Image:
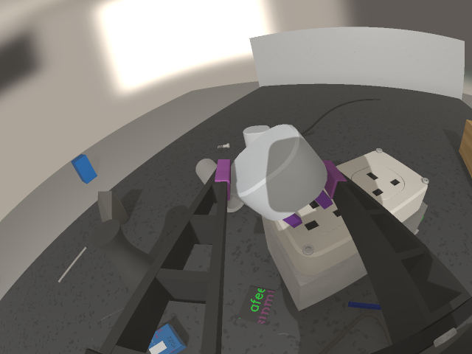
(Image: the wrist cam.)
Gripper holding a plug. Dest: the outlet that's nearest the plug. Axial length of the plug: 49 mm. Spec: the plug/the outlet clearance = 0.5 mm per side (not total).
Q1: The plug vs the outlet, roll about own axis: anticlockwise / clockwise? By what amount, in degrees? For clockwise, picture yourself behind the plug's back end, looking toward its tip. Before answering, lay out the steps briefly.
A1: Across its tip, its midline runs from (290, 214) to (326, 190)
Matched to the outlet, that would run from (292, 218) to (324, 186)
So it's rolled about 15° clockwise
So: clockwise, 15°
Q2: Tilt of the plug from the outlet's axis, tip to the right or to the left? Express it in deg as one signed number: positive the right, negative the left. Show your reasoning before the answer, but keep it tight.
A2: Tip at (308, 202)
30 mm back along its center line: (281, 178)
If it were straight, that would be at (307, 162)
The difference has a component of 25.5 px to the left
At about 1.82 px/mm, that's 25.5 / 1.82 = 14.0 mm
Its back end leans asin(14.0 / 30) = 28° that way, so its tip points to the right
So: +28
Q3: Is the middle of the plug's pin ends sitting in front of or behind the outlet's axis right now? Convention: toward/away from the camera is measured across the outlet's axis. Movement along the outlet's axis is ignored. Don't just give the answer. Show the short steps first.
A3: Tip at (308, 202), outlet at (318, 209)
Gap along the axis ≈ 10.1 mm
Pushed straight in, it lands at (308, 213)
Its miss has a component of 4.4 px toward the viewer
Scale that way ≈ 1.07 px/mm
Offset = 4.4 / 1.07 = 4.1 mm
So: in front
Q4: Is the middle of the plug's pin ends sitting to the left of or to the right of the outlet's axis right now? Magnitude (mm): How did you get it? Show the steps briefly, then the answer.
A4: Tip at (308, 202), outlet at (318, 209)
Gap along the axis ≈ 10.1 mm
Pushed straight in, it lands at (308, 213)
Its miss has a component of 10.2 px to the left
Scale that way ≈ 1.47 px/mm
Offset = 10.2 / 1.47 = 6.9 mm
So: left, 6.9 mm
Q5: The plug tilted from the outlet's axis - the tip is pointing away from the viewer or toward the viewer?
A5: away
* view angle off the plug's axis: 41°
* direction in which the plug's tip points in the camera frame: [0.70, 0.52, 0.50]
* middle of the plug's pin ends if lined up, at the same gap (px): (319, 198)
